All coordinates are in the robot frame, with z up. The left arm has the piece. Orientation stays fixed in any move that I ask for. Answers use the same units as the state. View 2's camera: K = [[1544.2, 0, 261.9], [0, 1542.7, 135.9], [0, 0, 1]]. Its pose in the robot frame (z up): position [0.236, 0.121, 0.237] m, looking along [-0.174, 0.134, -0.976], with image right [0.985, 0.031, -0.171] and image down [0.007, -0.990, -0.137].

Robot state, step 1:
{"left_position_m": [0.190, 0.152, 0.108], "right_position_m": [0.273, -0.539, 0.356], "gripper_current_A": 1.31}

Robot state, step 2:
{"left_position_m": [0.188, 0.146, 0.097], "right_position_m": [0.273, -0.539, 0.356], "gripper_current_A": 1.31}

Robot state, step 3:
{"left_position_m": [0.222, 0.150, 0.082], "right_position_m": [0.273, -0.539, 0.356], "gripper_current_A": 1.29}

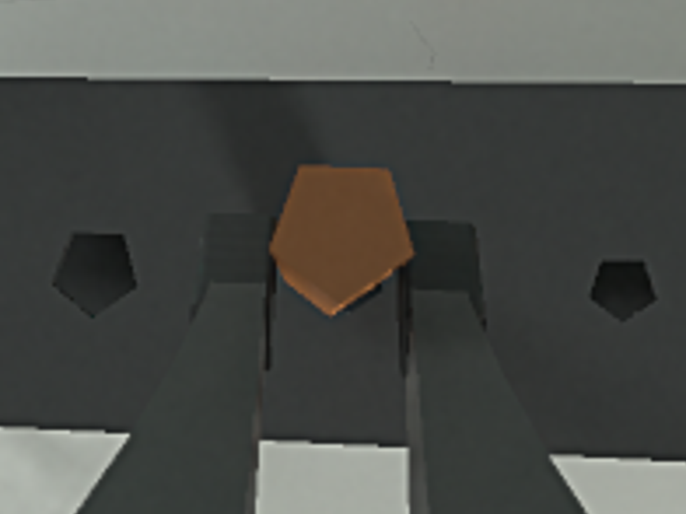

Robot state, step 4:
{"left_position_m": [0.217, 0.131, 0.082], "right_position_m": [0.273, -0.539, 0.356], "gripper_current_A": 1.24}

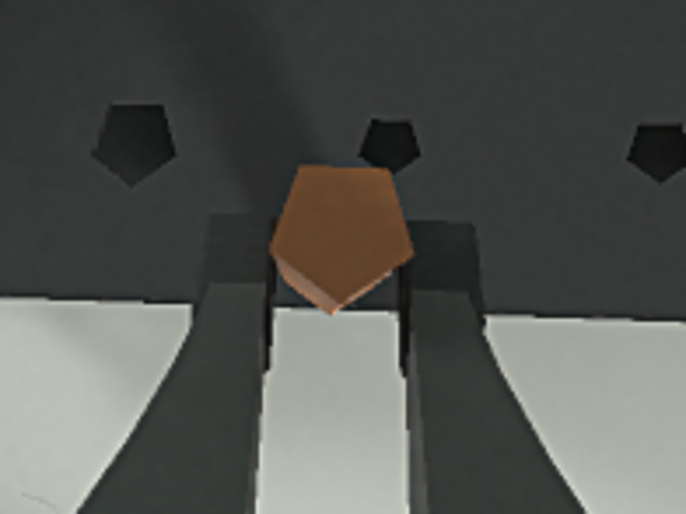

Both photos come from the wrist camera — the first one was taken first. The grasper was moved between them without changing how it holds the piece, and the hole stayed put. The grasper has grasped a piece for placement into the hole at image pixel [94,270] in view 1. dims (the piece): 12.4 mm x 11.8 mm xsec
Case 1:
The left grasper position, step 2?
[0.188, 0.146, 0.097]
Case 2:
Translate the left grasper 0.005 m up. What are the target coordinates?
[0.217, 0.131, 0.087]
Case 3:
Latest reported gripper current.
1.24 A
